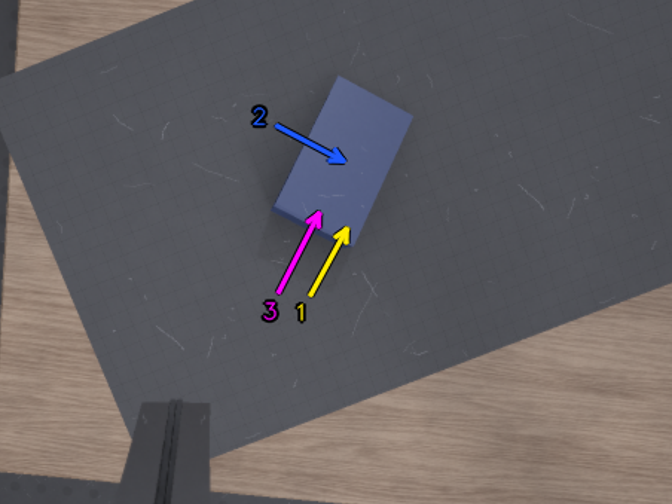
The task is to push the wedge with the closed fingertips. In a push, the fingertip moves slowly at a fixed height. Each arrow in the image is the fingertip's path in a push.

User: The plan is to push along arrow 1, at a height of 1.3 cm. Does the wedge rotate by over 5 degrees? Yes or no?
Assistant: Yes
